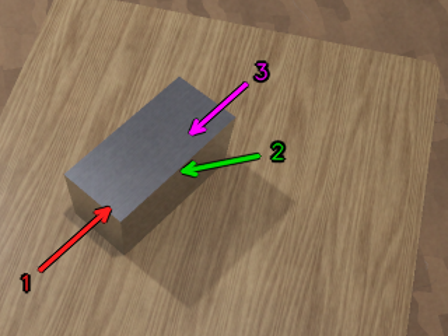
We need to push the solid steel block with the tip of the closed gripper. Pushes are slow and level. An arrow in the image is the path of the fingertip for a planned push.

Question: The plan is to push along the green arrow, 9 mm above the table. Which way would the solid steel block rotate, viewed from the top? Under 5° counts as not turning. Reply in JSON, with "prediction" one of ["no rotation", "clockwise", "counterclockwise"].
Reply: {"prediction": "counterclockwise"}
